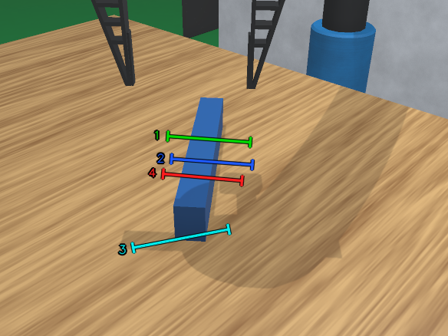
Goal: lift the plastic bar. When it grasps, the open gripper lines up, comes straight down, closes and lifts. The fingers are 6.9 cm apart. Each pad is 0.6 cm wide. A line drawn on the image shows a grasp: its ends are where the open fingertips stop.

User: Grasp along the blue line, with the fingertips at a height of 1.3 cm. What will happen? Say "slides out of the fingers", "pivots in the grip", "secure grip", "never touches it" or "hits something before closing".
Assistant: secure grip
